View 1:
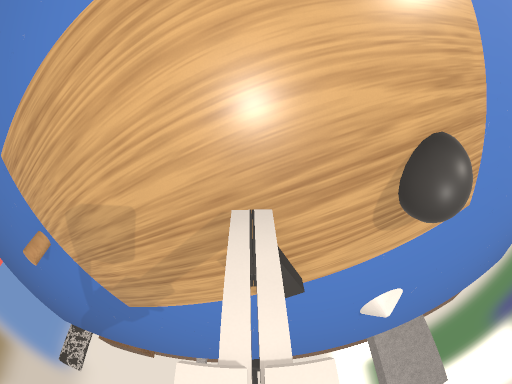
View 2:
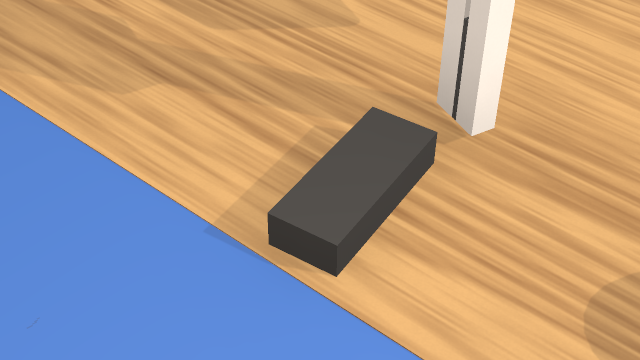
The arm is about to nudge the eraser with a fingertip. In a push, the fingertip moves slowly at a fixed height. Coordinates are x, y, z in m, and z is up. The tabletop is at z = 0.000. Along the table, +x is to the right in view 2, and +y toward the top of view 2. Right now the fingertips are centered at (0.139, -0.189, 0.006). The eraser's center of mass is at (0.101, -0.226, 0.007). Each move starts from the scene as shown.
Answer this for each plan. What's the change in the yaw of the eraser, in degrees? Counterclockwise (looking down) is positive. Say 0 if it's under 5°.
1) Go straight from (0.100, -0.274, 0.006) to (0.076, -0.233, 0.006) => -50
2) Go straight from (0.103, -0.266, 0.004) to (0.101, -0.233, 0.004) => -29
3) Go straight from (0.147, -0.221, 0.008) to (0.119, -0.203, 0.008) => 25
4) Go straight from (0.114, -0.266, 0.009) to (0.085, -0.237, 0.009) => -43
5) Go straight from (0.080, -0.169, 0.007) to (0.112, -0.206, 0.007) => -28
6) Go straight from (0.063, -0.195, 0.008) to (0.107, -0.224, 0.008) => -31
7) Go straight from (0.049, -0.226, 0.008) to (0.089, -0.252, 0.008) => 29
